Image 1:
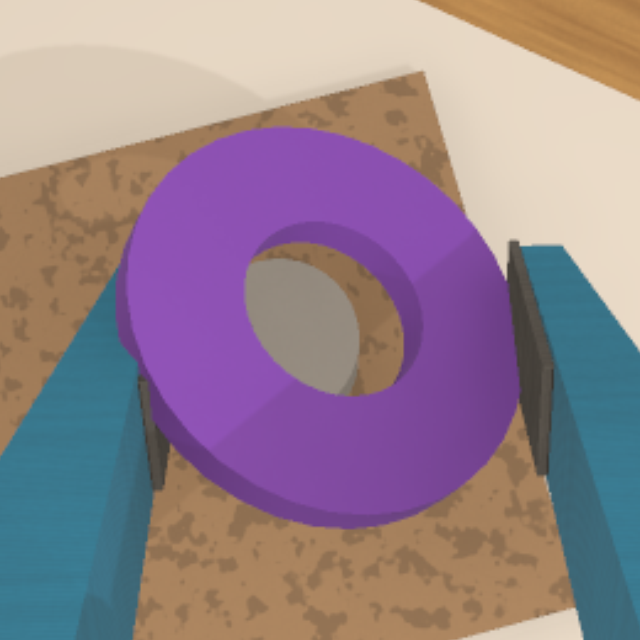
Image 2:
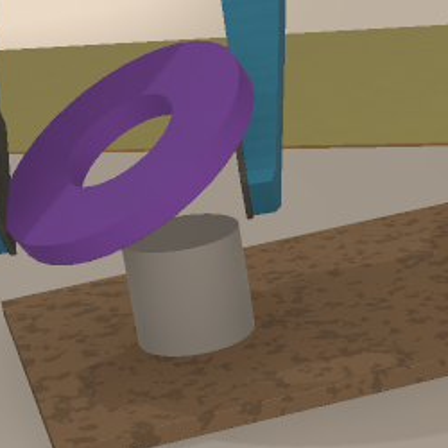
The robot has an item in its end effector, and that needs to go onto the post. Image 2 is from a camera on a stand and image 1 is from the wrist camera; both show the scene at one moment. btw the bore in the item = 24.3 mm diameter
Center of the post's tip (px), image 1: (277, 338)
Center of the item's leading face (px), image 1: (318, 325)
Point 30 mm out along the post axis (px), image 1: (263, 301)
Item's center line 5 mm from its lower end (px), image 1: (334, 307)
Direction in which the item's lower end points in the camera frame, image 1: [-0.39, 0.50, 0.78]
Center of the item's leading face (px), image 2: (134, 160)
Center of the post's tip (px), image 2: (179, 232)
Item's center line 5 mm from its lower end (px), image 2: (119, 142)
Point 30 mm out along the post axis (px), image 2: (153, 80)
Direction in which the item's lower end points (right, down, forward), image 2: [0.53, 0.66, 0.53]
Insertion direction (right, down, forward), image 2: [0.15, 0.94, 0.32]
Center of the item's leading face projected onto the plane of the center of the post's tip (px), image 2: (148, 236)
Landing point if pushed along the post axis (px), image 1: (321, 342)
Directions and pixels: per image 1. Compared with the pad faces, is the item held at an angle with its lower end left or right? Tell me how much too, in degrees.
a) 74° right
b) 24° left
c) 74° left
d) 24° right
b
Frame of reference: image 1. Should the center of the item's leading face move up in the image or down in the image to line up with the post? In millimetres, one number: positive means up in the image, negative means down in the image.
0
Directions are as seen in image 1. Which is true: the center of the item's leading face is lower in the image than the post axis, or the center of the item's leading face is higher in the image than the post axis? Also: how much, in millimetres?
0 mm
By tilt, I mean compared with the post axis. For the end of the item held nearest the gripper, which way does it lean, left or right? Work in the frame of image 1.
right
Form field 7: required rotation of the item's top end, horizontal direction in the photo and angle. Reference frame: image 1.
Left, 24°
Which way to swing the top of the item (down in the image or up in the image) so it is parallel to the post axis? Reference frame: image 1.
Down
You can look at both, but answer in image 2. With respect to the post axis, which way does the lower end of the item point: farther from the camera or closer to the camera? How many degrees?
Farther, 16°
